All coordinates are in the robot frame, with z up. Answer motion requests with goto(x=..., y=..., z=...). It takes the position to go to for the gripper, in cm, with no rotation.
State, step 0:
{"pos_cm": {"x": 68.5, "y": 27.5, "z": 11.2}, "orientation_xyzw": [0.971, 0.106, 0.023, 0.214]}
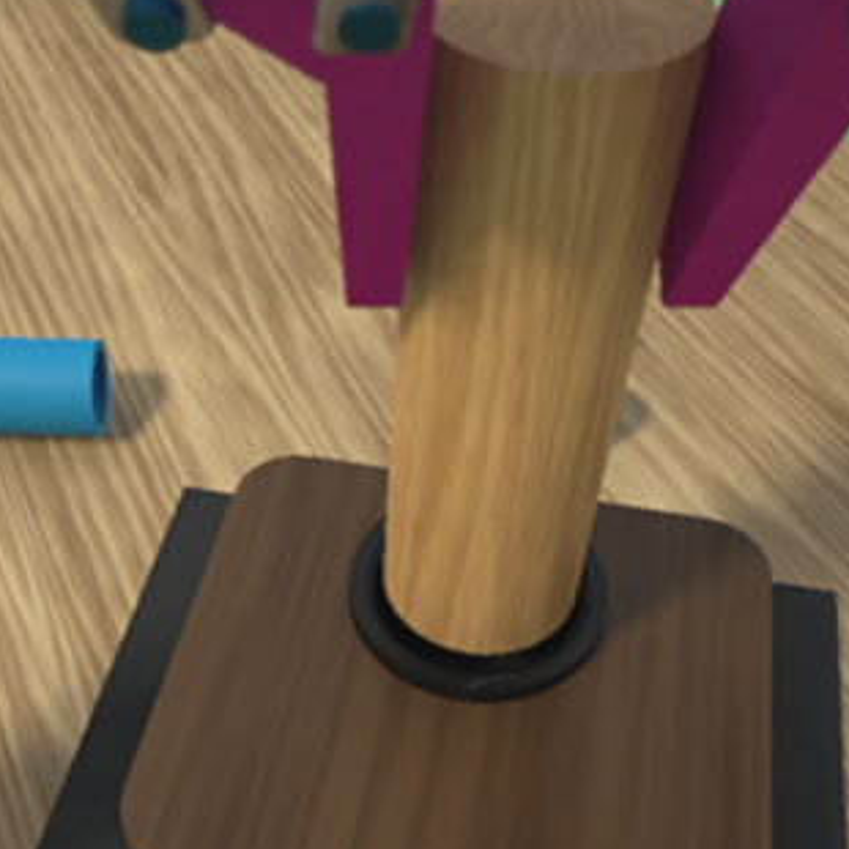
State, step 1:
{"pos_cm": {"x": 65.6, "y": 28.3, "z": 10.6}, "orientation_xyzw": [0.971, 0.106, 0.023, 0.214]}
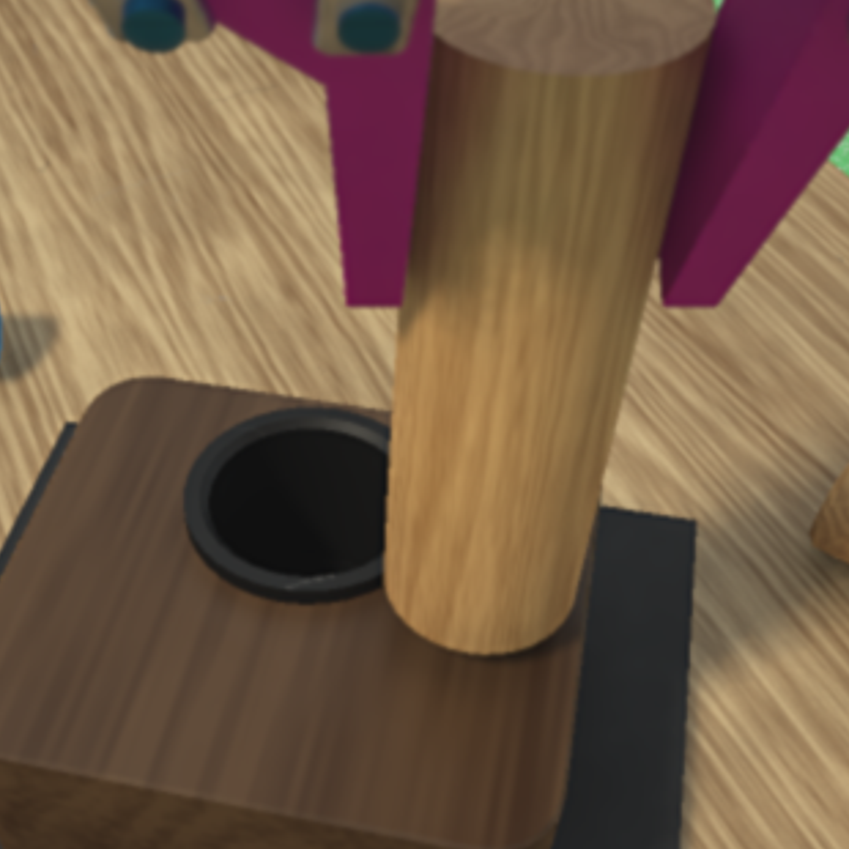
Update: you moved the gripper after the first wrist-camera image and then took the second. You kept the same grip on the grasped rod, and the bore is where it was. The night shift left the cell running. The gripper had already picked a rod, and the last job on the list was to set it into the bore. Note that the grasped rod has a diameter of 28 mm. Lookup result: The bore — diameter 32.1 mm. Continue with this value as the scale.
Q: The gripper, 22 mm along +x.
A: goto(x=67.8, y=28.3, z=10.6)
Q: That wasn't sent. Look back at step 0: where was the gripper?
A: {"x": 68.5, "y": 27.5, "z": 11.2}
